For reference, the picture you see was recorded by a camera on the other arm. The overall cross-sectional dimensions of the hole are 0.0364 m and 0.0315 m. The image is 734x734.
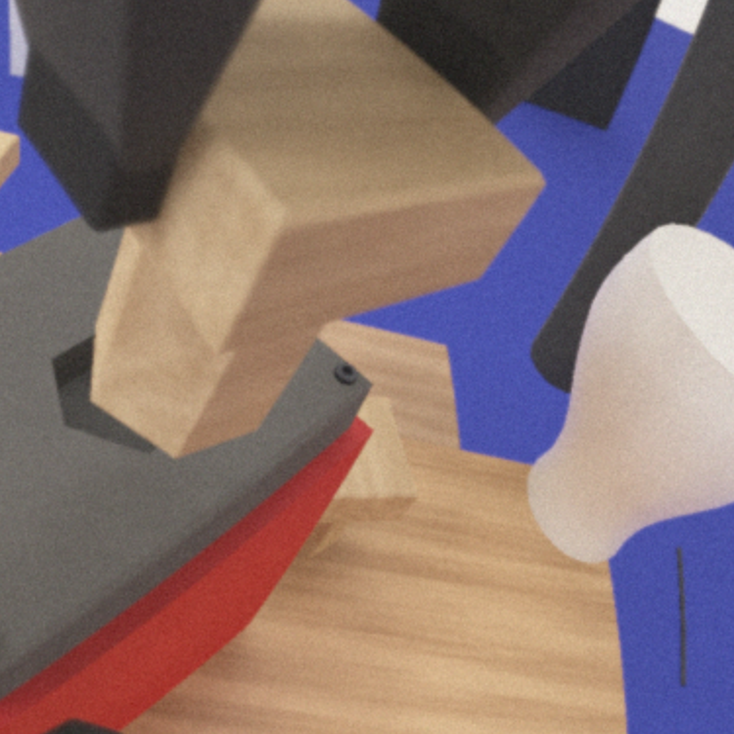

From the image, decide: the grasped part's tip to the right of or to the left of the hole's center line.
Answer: Right

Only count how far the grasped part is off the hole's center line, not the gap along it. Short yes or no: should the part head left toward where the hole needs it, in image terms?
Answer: Yes

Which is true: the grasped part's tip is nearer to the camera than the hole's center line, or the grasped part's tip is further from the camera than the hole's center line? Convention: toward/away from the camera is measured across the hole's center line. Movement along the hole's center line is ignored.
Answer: Nearer

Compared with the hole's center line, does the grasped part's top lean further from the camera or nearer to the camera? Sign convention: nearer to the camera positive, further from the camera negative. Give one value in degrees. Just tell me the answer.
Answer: 1

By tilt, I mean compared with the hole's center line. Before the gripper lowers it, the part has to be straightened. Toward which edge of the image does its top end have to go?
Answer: Left

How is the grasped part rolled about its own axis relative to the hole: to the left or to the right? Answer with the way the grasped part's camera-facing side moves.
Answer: Left

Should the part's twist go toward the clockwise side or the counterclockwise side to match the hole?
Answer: counterclockwise
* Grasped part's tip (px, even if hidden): (173, 380)
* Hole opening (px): (129, 384)
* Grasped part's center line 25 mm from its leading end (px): (222, 274)
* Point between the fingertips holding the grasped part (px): (271, 144)
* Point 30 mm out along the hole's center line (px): (147, 281)
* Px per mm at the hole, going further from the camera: 3.6
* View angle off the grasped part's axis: 41 deg
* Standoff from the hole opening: 32 mm
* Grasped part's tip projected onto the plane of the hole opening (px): (147, 483)
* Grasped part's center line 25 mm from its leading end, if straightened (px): (200, 265)
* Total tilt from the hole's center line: 8 deg
